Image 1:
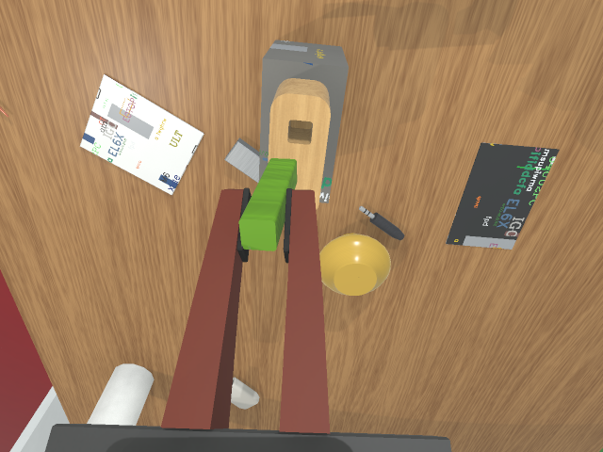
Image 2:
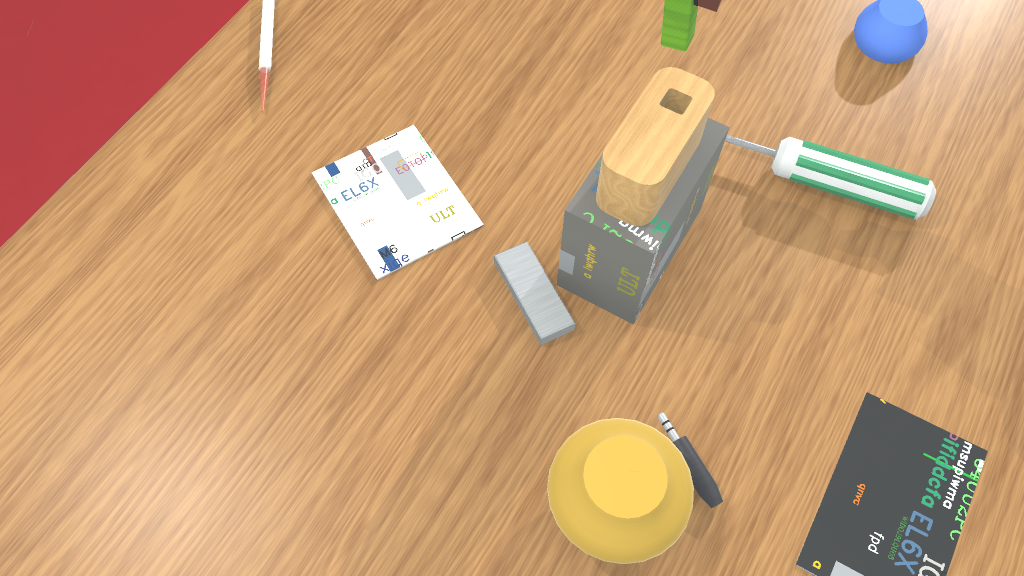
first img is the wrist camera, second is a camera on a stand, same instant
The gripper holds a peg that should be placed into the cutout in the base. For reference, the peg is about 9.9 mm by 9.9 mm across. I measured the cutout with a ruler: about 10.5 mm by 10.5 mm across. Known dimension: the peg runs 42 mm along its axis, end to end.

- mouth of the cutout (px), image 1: x=300, y=132
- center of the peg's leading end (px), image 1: x=283, y=171
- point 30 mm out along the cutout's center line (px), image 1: x=296, y=159
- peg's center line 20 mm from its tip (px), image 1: x=273, y=197
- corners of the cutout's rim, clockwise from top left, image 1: x=289, y=119, x=313, y=121, x=310, y=145, x=287, y=142
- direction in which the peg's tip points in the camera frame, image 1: [0.13, -0.54, 0.83]
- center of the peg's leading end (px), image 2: x=677, y=39
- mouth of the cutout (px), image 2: x=676, y=101
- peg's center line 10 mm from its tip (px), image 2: x=679, y=18
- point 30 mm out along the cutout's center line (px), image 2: x=689, y=47
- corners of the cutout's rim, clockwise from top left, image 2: x=669, y=87, x=693, y=97, x=682, y=115, x=658, y=104
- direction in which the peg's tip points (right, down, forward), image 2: [0.07, 0.51, 0.86]
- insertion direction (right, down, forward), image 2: [0.00, 0.48, 0.88]
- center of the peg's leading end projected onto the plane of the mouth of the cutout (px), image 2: x=662, y=101
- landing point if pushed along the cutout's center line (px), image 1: x=289, y=138
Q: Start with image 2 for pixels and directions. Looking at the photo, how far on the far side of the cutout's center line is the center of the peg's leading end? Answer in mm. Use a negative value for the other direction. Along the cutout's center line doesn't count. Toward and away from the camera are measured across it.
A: -2
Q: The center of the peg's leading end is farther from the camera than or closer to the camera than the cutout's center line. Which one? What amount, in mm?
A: 2 mm closer
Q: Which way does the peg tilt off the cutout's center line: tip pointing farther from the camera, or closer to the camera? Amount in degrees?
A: 1° closer
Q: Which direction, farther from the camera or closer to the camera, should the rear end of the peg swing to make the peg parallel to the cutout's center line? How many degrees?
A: 1° closer
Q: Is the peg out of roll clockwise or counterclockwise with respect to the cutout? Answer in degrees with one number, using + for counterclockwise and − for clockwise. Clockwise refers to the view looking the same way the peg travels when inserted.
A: 6
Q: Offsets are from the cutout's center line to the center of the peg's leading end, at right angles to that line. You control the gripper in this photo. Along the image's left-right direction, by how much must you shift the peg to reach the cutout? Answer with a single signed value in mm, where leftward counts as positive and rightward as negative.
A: -5 mm
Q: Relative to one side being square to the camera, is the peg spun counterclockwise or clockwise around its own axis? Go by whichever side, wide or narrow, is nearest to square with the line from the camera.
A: clockwise
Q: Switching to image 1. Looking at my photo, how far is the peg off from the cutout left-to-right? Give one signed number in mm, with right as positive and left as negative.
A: -4 mm
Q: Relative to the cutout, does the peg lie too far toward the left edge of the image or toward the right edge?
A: It lies too far toward the left edge.
